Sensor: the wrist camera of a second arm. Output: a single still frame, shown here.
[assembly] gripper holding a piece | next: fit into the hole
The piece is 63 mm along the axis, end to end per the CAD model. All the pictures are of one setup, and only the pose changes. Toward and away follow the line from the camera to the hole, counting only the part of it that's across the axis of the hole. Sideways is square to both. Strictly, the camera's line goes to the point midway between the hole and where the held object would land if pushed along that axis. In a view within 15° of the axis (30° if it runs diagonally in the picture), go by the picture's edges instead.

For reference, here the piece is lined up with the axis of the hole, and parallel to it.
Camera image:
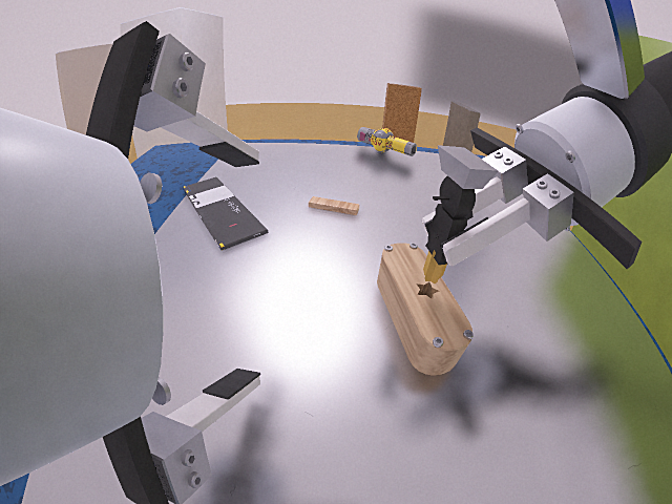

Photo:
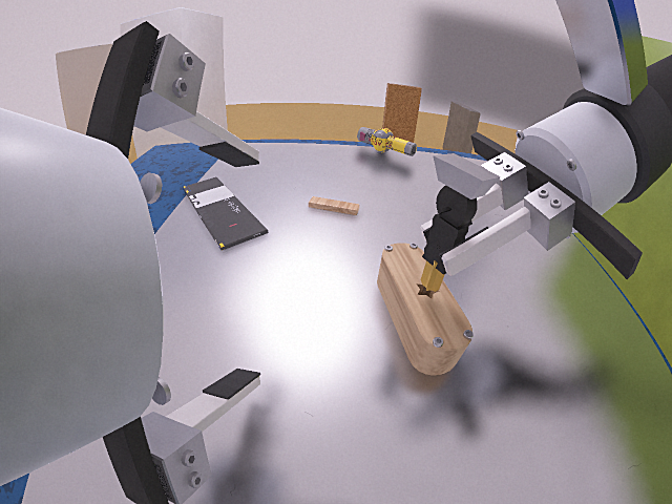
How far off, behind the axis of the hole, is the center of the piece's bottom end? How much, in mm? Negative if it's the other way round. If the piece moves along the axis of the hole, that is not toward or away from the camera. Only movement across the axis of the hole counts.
-3.2
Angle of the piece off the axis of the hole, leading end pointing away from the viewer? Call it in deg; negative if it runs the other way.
-1
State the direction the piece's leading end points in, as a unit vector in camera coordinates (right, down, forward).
[-0.06, 0.80, 0.60]

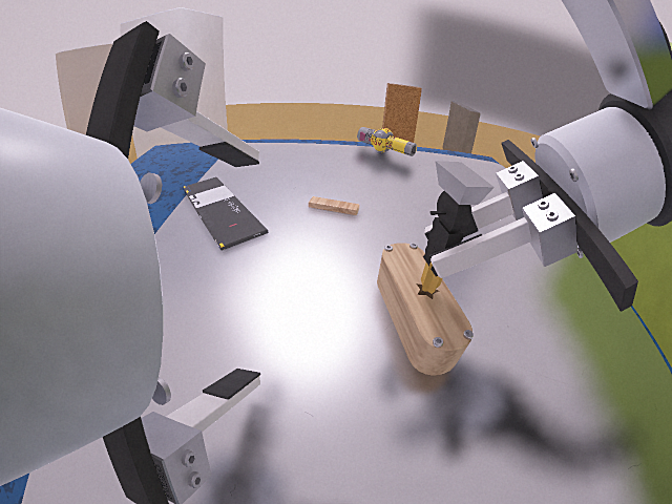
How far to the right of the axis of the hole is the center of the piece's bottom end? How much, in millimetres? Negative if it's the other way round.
0.3
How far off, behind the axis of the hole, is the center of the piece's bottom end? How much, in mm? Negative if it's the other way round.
0.2
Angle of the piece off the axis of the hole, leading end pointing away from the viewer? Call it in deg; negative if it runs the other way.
0
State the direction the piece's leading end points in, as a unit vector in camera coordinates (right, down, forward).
[-0.06, 0.79, 0.61]

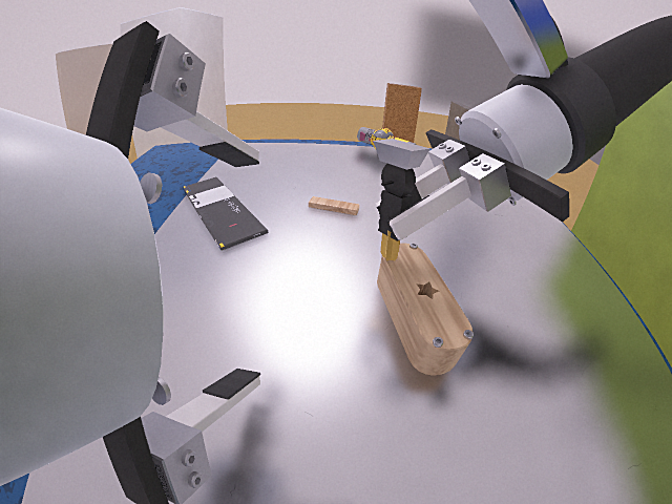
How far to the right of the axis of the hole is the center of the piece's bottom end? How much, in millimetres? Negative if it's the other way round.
-24.2
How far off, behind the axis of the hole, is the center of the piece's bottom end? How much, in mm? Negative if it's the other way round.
16.2
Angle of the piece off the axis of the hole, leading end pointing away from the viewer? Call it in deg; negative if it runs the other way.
-5
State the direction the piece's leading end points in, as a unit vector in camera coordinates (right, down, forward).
[-0.01, 0.85, 0.52]

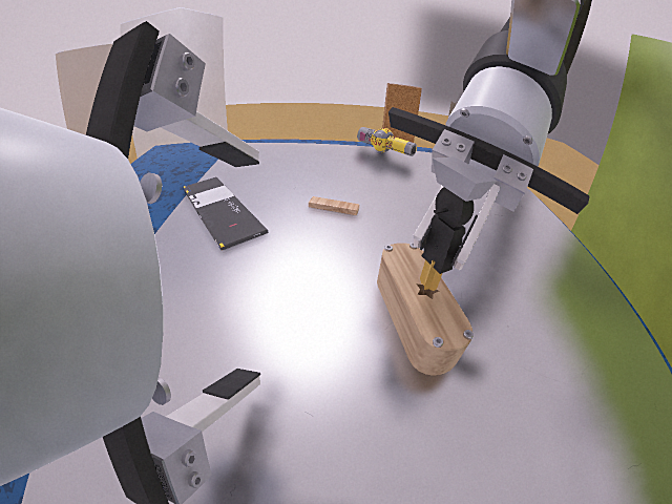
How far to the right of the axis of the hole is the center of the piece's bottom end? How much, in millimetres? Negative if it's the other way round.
0.0
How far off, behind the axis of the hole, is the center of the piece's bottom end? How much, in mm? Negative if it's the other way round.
0.0
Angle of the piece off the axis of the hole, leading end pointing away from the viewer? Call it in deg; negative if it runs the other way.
-1
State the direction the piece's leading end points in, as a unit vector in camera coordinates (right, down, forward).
[-0.06, 0.80, 0.60]

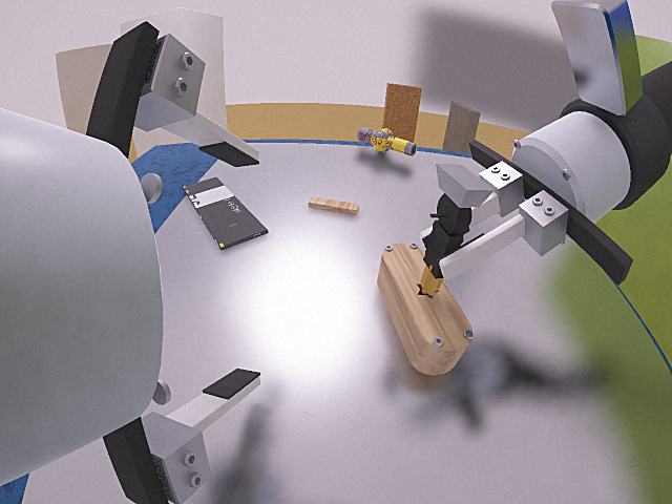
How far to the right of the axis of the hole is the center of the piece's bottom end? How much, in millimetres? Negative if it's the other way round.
0.6
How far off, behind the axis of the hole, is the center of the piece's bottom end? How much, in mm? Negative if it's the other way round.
-0.4
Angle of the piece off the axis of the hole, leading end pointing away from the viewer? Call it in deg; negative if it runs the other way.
0
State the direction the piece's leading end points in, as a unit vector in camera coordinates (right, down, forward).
[-0.06, 0.79, 0.61]
